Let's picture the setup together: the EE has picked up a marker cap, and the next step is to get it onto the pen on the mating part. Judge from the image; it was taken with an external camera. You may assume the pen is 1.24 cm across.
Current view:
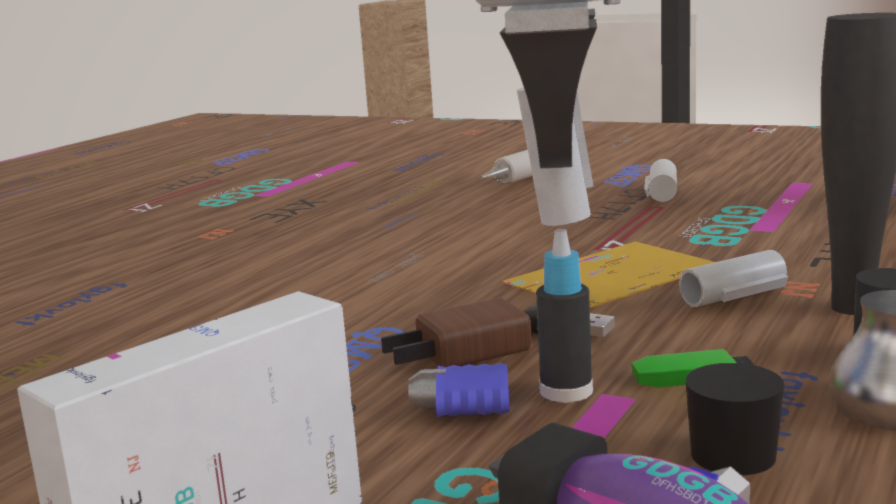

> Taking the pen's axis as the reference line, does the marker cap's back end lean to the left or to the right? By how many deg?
left, 8°
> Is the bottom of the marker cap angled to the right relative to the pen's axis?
yes
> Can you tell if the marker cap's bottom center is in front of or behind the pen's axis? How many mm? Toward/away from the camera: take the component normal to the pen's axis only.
in front, 1 mm
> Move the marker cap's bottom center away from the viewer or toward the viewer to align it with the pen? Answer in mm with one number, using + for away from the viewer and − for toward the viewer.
1
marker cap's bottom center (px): (566, 219)
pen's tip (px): (560, 230)
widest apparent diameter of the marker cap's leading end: 50 px
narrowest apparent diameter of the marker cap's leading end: 11 px
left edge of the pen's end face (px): (554, 230)
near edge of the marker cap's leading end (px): (566, 225)
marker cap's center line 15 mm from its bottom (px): (557, 174)
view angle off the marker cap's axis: 77°
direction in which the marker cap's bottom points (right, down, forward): [0.20, 0.95, 0.23]
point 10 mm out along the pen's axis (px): (559, 200)
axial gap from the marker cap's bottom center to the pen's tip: 4 mm
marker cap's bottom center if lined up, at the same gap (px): (560, 218)
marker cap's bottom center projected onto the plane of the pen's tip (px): (566, 230)
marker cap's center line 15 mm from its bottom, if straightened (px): (564, 174)
